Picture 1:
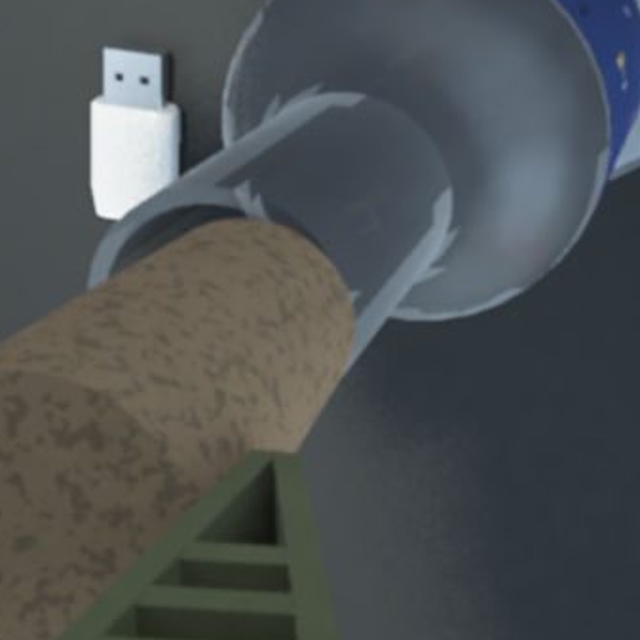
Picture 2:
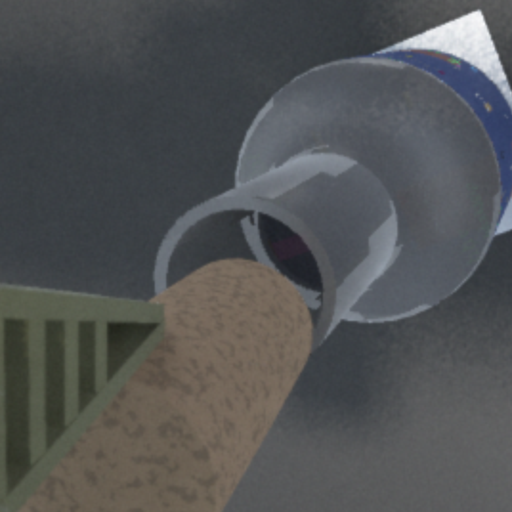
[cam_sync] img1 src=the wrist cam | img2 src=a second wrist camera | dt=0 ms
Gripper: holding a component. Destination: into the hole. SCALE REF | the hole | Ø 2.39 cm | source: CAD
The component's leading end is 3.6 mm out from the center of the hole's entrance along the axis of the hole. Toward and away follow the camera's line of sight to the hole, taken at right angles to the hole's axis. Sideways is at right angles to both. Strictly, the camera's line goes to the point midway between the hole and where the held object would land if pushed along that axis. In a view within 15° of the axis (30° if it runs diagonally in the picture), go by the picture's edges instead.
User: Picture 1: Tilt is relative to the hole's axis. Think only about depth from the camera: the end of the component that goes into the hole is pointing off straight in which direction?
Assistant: Away from the camera
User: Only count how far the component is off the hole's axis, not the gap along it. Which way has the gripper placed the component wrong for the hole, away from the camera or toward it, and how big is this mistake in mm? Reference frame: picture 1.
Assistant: Toward the camera, 4.3 mm.
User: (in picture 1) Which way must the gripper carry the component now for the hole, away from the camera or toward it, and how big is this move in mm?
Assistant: Away from the camera, 4.3 mm.
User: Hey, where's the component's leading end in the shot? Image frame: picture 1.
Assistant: (250,320)
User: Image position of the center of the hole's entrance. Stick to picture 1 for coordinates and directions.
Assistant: (218,315)
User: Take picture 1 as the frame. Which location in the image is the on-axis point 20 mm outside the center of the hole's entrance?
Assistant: (129,397)
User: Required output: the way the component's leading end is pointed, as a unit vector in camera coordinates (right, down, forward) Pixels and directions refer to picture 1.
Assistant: [0.08, -0.25, 0.97]
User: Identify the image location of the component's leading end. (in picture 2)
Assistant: (241,328)
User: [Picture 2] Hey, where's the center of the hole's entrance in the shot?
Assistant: (244,288)
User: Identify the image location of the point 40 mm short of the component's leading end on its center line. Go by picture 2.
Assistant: (115,463)
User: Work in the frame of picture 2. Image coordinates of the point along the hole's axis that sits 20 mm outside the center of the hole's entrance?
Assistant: (188,332)
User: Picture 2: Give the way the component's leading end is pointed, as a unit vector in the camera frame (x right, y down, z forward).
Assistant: [0.08, -0.25, 0.97]
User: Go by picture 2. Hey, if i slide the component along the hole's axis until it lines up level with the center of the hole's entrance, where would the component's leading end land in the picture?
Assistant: (249,321)
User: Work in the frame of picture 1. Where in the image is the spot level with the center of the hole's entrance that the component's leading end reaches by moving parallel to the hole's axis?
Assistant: (263,307)
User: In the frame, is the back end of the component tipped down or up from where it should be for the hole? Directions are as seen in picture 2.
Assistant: down
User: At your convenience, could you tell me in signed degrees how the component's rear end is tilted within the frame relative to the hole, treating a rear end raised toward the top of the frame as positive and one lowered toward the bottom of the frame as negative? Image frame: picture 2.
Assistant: -1.8°
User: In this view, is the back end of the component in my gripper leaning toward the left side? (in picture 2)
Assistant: No
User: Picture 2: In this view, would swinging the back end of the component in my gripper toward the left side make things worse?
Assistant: No
